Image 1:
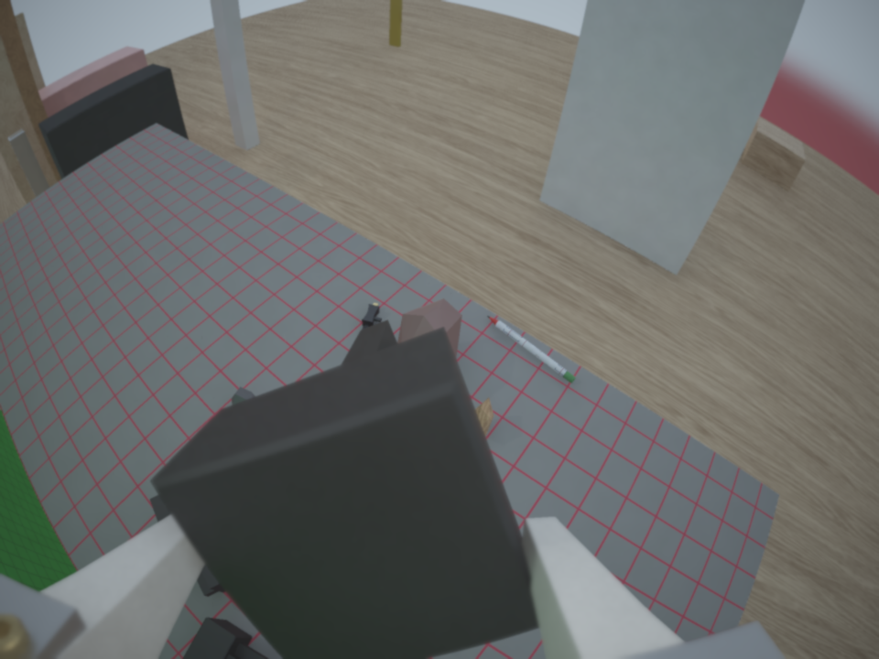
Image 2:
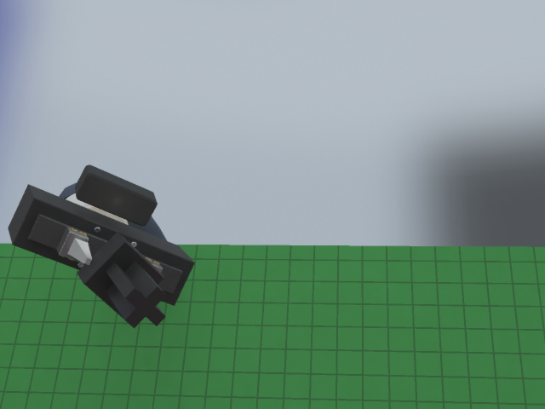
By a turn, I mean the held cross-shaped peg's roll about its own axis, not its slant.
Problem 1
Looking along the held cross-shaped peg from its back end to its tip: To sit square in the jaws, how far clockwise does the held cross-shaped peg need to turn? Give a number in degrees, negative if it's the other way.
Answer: 21
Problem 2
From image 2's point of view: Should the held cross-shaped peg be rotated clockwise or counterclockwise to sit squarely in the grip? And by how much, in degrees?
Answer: counterclockwise, 21°
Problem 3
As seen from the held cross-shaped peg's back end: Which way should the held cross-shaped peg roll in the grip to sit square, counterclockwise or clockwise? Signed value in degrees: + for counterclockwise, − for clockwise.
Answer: -21
